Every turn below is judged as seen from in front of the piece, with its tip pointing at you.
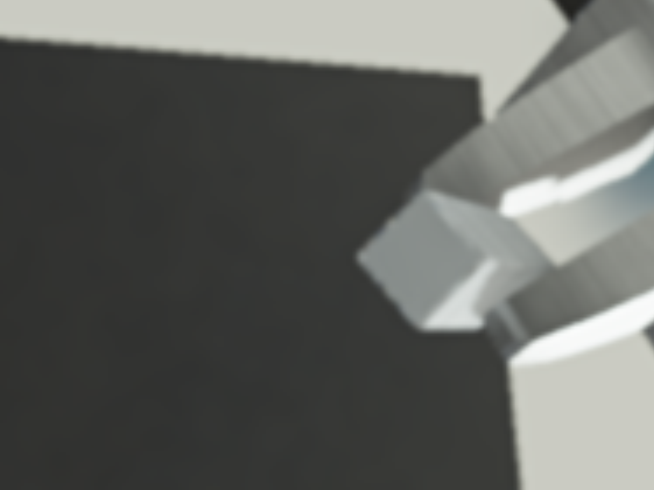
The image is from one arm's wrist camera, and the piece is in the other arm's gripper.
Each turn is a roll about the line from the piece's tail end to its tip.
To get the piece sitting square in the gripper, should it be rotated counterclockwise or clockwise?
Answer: Clockwise
